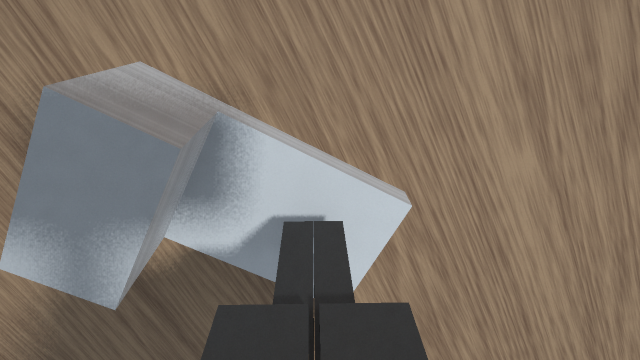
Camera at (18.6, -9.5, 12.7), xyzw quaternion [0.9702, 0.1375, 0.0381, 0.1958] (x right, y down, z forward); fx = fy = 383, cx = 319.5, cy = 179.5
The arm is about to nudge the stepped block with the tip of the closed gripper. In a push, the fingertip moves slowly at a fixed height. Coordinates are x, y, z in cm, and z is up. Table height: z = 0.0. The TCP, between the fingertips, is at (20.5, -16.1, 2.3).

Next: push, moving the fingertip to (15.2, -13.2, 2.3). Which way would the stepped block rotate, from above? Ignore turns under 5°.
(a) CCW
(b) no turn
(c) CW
a

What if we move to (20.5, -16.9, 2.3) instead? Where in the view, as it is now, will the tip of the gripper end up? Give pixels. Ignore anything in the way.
(306, 271)

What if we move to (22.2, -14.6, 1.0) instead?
(372, 206)
